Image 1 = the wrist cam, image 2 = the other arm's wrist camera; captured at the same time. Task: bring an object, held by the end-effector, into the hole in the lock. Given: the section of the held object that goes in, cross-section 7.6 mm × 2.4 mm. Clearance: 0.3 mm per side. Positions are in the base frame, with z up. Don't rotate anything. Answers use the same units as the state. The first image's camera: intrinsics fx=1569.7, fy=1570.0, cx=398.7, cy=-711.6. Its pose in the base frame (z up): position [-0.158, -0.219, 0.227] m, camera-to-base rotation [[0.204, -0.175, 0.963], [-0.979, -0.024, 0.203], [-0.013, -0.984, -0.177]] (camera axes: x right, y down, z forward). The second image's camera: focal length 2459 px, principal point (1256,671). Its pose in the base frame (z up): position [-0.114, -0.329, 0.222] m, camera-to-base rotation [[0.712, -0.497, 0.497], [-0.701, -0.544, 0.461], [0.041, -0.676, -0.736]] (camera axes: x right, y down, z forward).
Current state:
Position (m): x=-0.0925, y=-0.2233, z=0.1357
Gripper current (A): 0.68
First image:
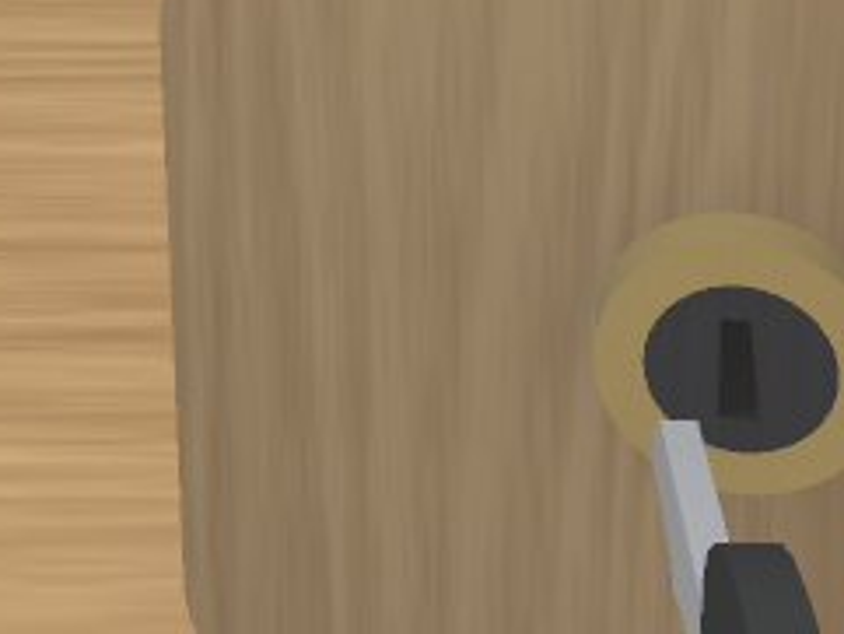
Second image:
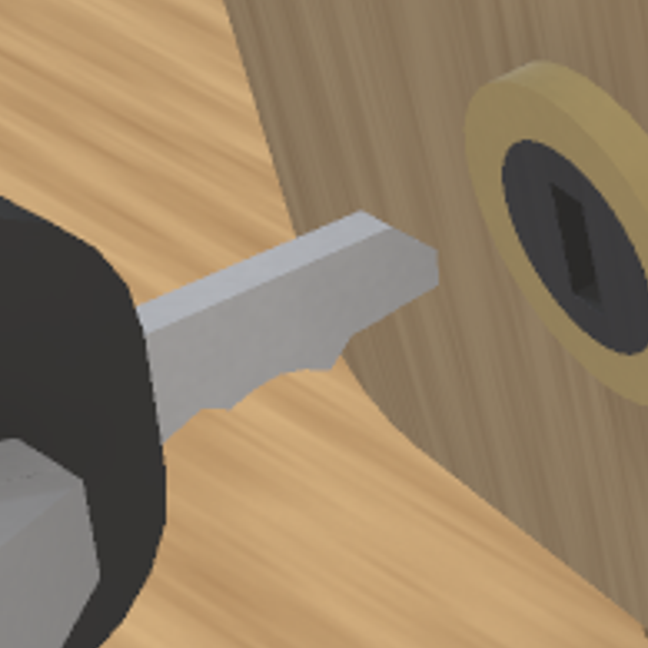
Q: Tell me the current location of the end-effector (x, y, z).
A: x=-0.0925, y=-0.2233, z=0.1357
